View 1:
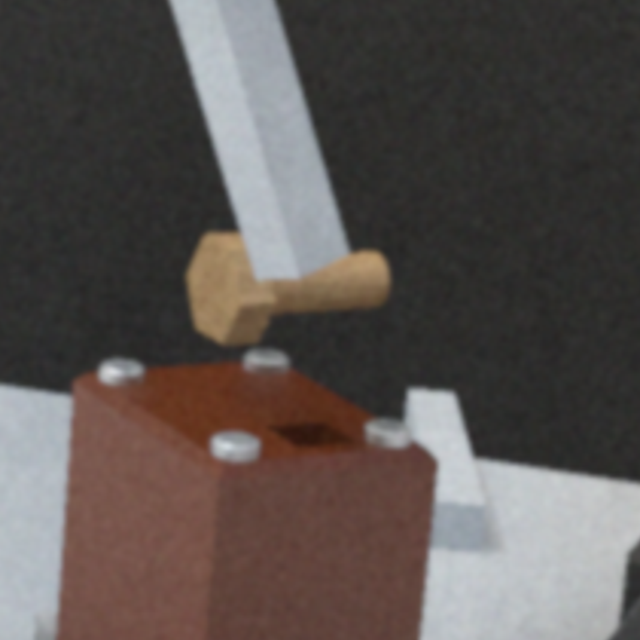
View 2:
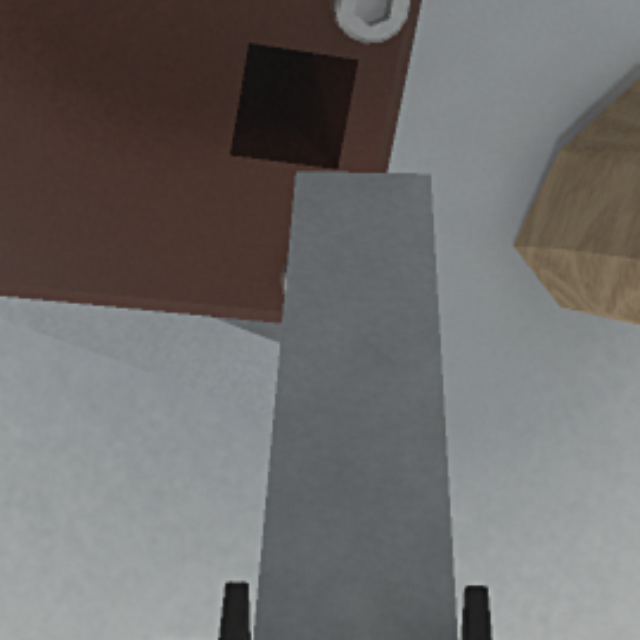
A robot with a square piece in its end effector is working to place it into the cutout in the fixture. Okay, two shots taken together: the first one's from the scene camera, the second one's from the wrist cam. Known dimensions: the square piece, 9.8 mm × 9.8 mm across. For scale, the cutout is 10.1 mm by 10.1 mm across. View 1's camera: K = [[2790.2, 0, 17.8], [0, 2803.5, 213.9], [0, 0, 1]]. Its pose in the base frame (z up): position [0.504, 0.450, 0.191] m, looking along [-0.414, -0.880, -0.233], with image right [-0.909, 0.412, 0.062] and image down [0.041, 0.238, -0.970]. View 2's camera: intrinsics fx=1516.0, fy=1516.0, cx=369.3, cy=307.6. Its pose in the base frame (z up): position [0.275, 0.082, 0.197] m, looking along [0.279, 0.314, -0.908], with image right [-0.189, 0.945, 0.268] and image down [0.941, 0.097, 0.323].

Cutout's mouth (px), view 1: (311, 434)
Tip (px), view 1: (302, 266)
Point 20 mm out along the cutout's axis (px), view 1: (323, 302)
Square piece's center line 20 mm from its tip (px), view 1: (262, 134)
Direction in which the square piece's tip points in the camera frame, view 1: [0.30, 0.94, 0.16]
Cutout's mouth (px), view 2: (294, 107)
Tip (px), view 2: (362, 230)
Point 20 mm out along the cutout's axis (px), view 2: (352, 160)
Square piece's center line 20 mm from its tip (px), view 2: (359, 393)
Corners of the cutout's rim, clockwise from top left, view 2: (248, 42), (358, 59), (338, 169), (229, 155)
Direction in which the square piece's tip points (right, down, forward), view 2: [0.00, -0.56, 0.83]
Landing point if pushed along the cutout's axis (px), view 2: (287, 151)
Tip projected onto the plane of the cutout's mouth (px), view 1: (287, 436)
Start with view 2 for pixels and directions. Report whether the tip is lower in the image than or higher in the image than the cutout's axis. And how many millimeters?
4.0 mm lower
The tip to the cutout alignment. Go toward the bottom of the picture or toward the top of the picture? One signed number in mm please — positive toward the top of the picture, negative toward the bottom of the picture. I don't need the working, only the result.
4.0
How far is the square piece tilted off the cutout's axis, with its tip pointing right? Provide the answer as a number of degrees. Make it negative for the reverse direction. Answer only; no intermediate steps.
15
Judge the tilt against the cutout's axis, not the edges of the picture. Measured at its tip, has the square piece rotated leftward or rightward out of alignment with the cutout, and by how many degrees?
Rightward, 15°
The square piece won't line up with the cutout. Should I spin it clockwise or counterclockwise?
Spin it 12° clockwise.
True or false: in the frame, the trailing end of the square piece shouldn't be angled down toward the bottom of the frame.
True
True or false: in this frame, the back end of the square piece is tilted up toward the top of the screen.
False
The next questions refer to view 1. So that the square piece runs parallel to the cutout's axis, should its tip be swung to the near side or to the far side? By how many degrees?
1° to the far side
